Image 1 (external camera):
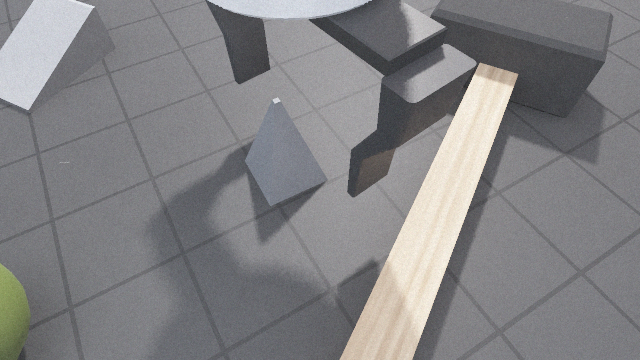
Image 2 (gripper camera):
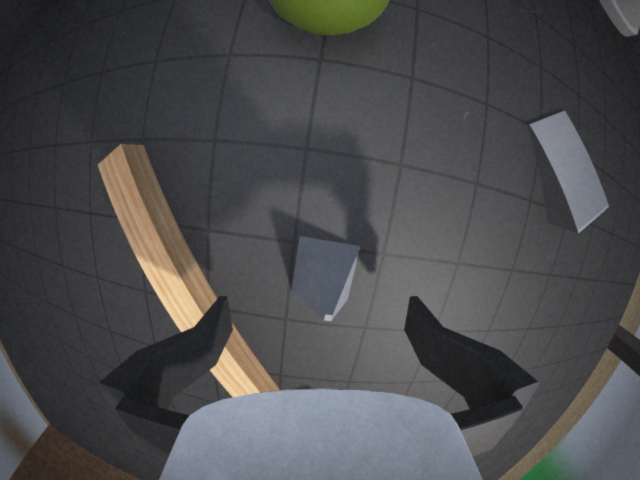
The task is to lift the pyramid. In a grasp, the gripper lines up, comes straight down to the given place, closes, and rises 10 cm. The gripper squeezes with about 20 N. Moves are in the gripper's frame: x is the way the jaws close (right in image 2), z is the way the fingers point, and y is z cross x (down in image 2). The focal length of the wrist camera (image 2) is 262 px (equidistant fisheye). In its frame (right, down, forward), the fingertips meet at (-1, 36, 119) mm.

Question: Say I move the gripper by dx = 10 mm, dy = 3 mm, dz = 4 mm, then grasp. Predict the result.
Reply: It's held firmly, and lifts cleanly.

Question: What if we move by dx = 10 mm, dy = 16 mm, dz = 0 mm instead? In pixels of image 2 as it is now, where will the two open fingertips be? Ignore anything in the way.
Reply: (252, 341) and (419, 338)
